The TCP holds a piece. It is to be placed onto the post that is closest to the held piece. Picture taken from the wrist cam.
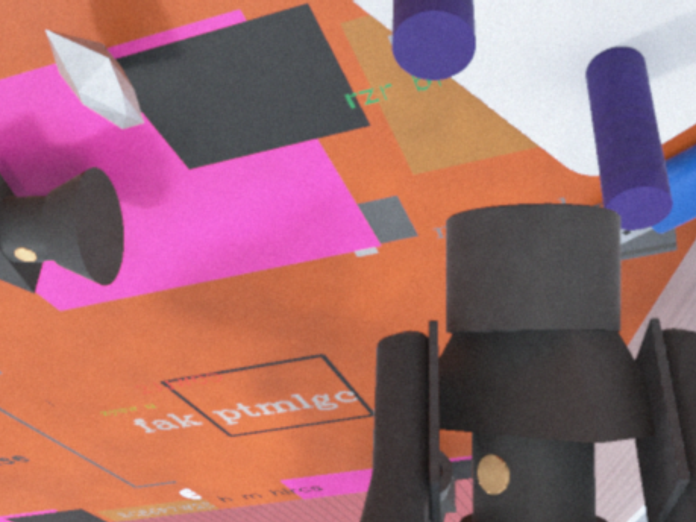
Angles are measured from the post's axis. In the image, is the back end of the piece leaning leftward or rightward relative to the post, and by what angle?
Leftward, 2.4°
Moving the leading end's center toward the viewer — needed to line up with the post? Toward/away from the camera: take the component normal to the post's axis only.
yes
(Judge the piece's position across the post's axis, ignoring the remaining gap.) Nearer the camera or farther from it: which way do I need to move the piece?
Nearer the camera.
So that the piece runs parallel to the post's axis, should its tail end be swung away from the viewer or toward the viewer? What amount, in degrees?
29.8° toward
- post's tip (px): [433, 47]
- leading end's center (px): [531, 218]
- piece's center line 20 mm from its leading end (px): [532, 383]
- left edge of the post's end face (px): [392, 50]
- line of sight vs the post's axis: 39.7°
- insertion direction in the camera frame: [-0.01, -0.87, 0.49]
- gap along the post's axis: 30 mm
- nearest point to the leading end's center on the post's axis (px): [435, 215]
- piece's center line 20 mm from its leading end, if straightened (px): [543, 361]
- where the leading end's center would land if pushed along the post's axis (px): [517, 50]
